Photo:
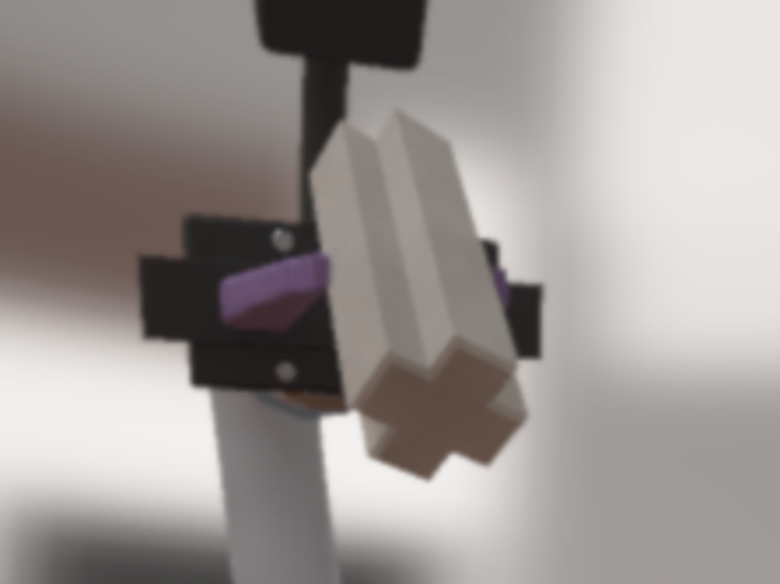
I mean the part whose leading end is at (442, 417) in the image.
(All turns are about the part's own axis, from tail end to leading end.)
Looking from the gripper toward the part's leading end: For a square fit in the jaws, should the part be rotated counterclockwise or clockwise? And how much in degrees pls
25 deg clockwise

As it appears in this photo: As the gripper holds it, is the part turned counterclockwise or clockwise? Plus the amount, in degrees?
25 deg clockwise
